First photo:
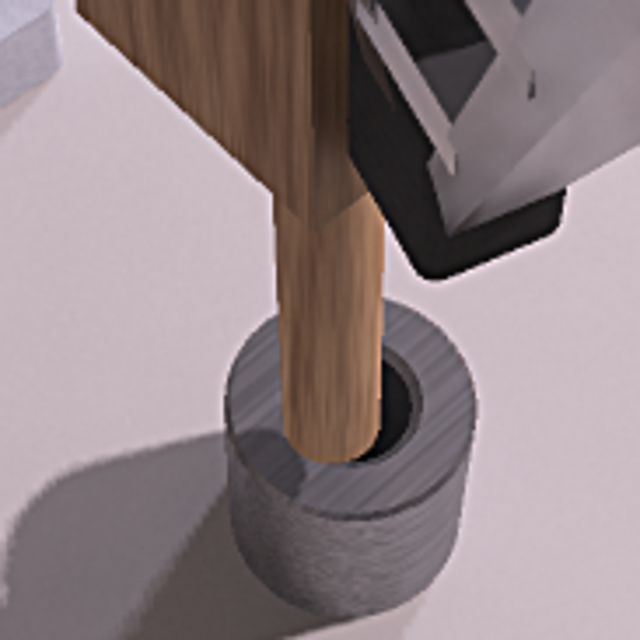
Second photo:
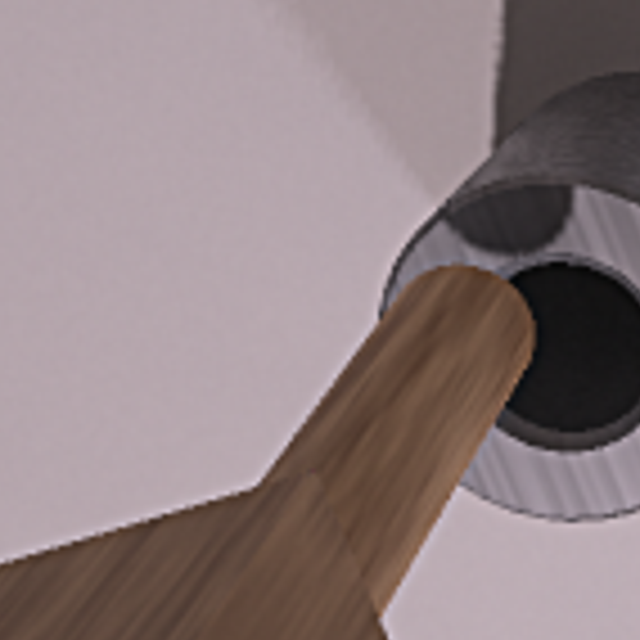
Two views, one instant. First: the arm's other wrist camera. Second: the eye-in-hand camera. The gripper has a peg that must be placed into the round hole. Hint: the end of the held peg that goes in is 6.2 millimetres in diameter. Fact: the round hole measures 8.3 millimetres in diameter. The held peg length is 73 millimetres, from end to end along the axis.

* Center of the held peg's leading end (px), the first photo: [331, 420]
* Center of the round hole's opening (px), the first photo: [350, 401]
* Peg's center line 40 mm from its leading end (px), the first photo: [327, 37]
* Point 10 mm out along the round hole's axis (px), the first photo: [353, 332]
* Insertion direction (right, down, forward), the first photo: [0.04, 0.52, 0.85]
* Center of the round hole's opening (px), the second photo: [562, 353]
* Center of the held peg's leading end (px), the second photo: [461, 332]
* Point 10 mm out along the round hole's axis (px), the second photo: [501, 436]
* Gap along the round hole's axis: 5.1 mm
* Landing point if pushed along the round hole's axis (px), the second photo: [494, 293]
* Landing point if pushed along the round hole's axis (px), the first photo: [329, 453]
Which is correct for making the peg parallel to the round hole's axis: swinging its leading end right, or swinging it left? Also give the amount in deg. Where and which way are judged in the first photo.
Left, 1°
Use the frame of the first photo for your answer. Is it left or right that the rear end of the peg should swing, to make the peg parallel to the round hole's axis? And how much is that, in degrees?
Right, 1°
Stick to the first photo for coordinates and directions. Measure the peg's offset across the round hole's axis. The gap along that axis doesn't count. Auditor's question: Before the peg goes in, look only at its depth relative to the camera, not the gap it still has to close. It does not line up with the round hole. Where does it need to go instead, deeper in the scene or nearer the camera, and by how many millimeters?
Deeper in the scene, 3.9 mm
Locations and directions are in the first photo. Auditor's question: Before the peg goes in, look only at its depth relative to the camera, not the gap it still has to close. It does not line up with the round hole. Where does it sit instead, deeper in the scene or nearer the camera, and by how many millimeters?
Nearer the camera, 3.9 mm
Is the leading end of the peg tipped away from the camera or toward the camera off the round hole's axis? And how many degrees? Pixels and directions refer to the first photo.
Toward, 3°
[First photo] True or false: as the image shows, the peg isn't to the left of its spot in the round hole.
False
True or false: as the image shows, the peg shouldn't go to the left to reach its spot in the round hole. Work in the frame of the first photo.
True
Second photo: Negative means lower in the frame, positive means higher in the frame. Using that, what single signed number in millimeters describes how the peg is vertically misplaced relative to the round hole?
+2.9 mm
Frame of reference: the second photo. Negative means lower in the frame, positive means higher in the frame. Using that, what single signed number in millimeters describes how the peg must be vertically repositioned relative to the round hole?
-2.9 mm
